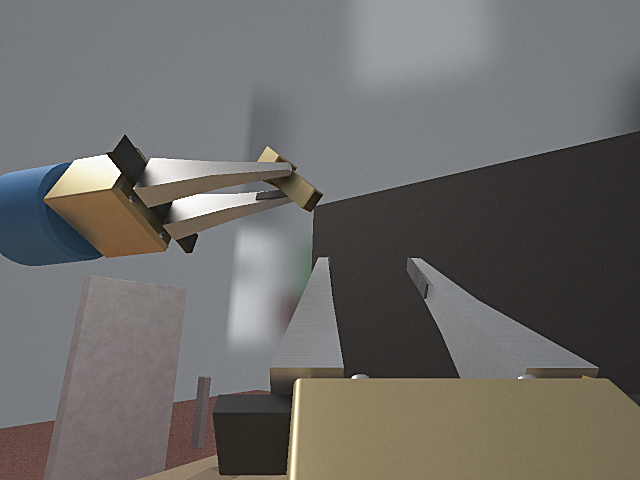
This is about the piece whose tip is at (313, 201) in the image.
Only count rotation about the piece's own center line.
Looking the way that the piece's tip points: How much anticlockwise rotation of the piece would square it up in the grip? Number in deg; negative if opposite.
+31

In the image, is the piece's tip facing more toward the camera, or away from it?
Toward

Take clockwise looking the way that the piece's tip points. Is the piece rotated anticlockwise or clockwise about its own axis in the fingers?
Clockwise

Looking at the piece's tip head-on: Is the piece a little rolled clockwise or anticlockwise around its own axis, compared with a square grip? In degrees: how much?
Anticlockwise, 31 deg

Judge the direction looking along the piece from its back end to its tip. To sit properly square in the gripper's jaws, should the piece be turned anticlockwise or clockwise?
Anticlockwise
